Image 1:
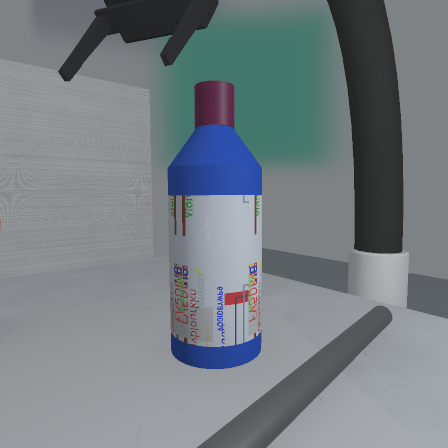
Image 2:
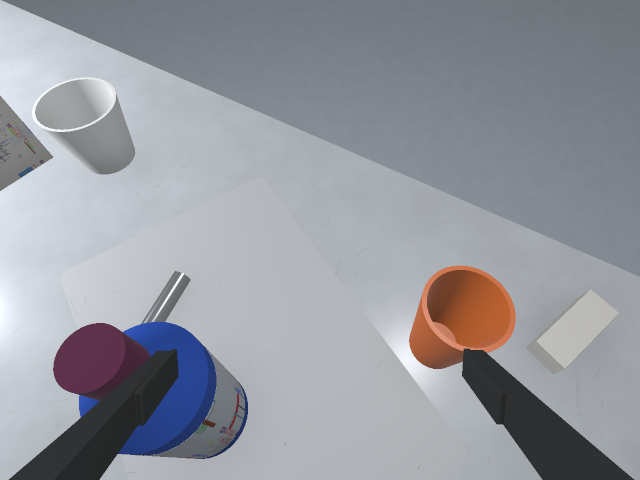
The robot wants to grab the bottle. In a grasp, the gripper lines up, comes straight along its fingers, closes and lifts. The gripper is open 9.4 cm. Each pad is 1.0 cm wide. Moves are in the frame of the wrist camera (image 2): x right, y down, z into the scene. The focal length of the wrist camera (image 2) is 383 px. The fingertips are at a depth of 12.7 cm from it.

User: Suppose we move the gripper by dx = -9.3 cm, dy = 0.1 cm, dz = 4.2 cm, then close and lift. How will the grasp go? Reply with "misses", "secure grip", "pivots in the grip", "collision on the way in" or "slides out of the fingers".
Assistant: secure grip
